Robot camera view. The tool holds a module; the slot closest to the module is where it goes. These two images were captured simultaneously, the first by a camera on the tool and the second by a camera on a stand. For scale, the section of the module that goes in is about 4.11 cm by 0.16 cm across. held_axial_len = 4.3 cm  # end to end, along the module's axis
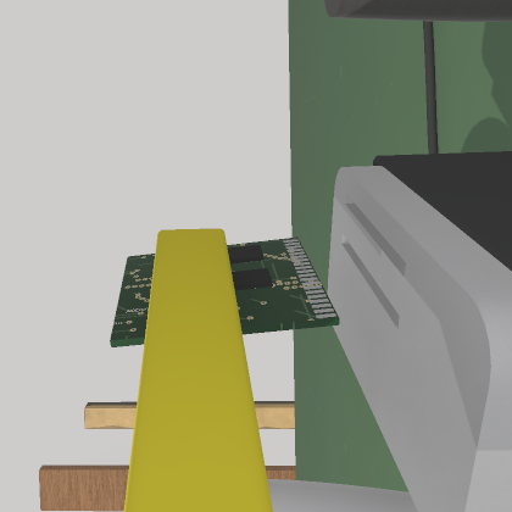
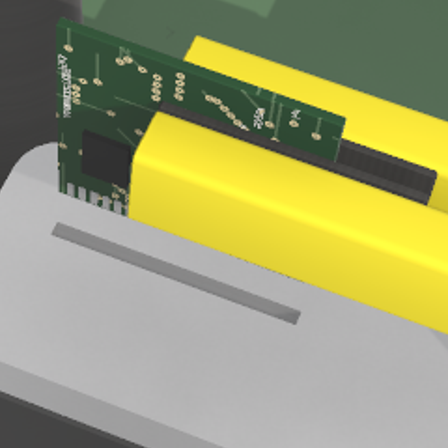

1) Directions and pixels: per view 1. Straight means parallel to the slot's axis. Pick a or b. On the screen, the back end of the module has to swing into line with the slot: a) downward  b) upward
b

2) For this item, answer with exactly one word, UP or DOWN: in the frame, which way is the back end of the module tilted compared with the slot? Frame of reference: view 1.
DOWN

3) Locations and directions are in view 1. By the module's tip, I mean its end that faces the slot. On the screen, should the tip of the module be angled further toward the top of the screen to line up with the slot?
No

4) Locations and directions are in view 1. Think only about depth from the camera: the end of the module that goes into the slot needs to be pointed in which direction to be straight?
Away from the camera

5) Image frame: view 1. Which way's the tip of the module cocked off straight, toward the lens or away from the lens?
Toward

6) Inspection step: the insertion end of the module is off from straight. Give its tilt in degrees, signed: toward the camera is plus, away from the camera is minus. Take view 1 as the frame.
2°
